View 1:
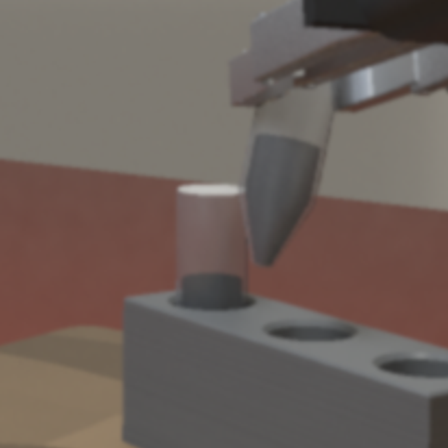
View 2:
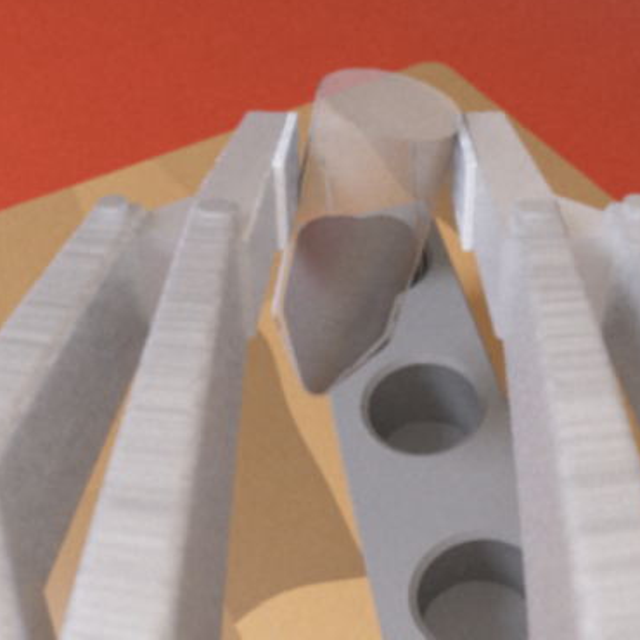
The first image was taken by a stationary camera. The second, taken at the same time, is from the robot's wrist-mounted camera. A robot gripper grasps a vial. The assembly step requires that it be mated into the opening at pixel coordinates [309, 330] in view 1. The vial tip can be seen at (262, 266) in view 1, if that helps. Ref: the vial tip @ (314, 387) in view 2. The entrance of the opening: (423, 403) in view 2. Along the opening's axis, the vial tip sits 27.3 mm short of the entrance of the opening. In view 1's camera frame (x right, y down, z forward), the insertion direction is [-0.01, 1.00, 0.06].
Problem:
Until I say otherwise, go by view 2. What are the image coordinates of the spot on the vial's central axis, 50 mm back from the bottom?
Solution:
(357, 229)
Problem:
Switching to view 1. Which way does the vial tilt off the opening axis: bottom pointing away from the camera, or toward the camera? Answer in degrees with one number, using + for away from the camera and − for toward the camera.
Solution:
-16
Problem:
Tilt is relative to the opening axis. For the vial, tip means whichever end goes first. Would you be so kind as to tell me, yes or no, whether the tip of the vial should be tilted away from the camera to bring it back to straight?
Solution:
Yes
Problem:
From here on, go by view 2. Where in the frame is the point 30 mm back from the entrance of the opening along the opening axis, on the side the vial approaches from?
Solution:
(419, 340)
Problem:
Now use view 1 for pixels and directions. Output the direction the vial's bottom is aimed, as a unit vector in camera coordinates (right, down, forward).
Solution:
[-0.22, 0.96, -0.19]
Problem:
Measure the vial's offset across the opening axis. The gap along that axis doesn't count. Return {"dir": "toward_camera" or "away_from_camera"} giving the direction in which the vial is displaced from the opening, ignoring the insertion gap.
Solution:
{"dir": "toward_camera"}
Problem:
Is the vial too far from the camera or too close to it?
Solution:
Too close to the camera, by 22.5 mm.
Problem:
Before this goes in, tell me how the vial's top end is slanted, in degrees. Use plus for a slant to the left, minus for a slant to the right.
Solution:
-11°
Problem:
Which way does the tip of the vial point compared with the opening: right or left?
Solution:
Left
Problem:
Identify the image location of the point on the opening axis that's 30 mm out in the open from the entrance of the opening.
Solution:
(311, 248)
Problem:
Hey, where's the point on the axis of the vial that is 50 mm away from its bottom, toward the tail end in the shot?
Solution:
(291, 128)
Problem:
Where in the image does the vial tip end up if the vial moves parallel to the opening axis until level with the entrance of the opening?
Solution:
(260, 343)
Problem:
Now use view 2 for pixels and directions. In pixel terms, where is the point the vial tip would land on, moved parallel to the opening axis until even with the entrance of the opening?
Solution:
(328, 441)
